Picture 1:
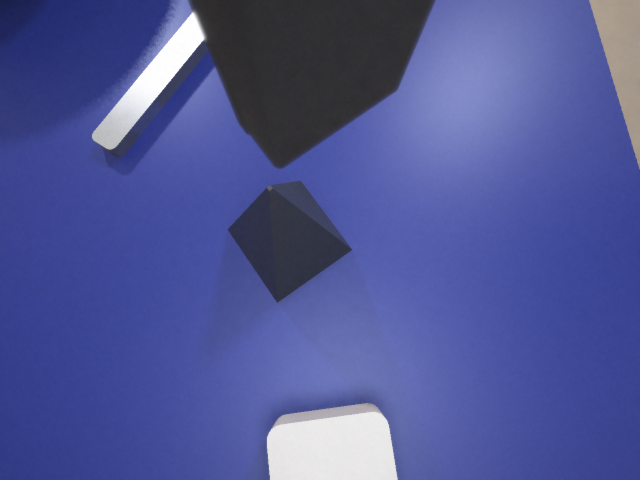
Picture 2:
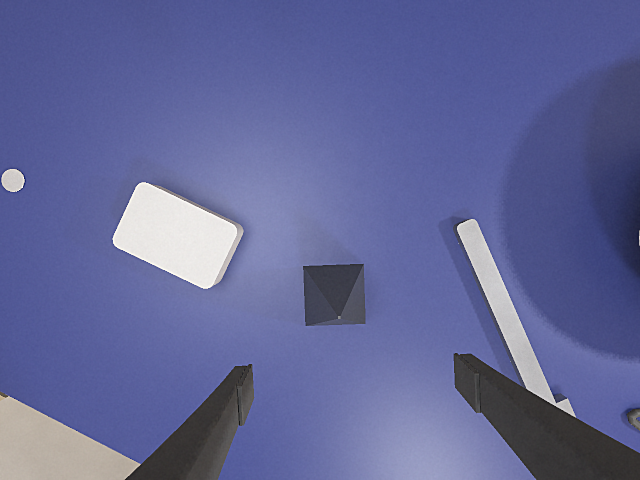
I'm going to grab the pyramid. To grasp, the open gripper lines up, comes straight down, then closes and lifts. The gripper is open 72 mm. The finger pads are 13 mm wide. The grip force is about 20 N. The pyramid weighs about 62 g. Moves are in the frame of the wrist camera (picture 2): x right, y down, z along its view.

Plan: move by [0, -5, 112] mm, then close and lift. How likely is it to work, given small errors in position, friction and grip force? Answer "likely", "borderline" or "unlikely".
borderline
